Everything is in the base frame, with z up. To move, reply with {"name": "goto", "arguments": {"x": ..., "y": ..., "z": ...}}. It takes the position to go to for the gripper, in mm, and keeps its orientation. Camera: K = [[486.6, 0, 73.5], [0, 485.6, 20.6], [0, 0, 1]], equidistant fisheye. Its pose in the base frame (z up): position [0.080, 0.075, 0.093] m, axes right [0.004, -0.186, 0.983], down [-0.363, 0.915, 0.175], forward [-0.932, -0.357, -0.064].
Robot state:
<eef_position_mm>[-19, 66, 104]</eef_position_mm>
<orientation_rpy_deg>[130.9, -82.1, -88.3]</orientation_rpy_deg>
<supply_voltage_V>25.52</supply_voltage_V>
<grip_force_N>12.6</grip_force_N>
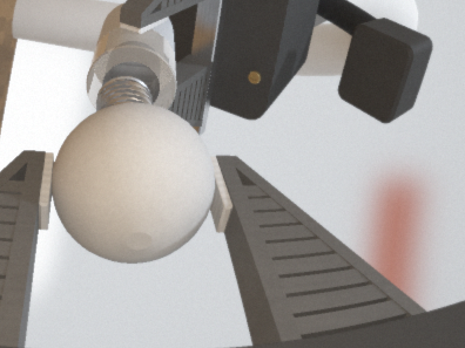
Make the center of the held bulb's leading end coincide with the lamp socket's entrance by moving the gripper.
{"name": "goto", "arguments": {"x": -27, "y": 61, "z": 106}}
